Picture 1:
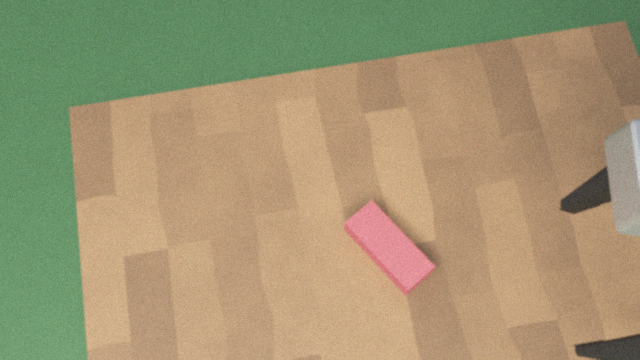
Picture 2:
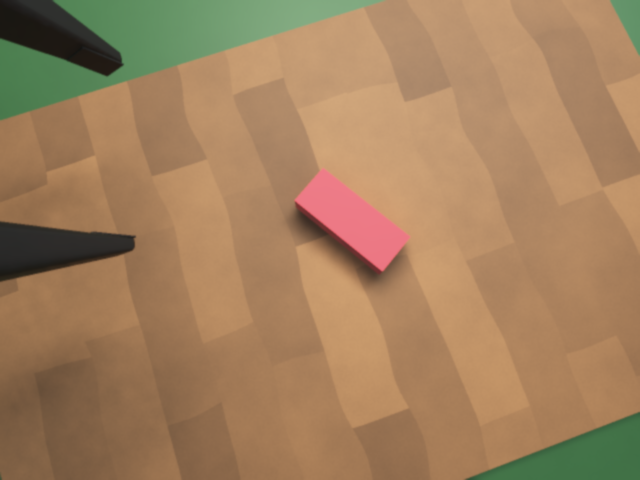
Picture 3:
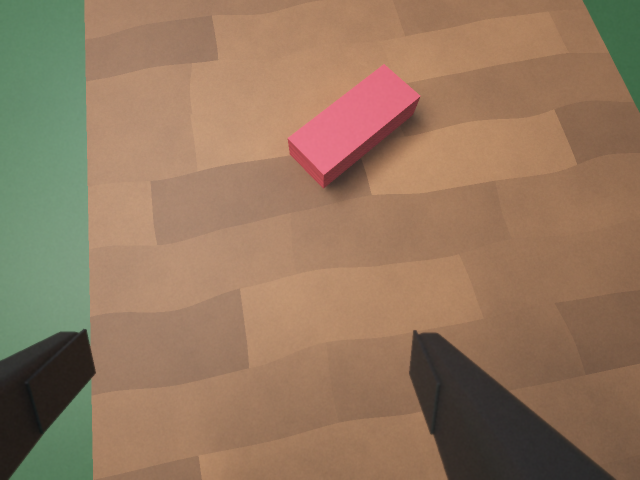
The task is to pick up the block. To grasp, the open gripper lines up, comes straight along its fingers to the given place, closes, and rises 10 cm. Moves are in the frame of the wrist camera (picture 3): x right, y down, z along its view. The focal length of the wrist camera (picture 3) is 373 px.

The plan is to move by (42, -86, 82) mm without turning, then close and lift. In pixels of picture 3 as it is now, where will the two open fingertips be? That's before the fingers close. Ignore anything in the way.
(286, 116) and (457, 117)

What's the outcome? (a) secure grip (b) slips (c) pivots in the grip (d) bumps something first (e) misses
a

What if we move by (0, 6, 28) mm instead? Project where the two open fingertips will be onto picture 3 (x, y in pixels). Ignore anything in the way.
(144, 344) and (390, 345)

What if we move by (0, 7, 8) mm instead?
(110, 367) and (403, 368)
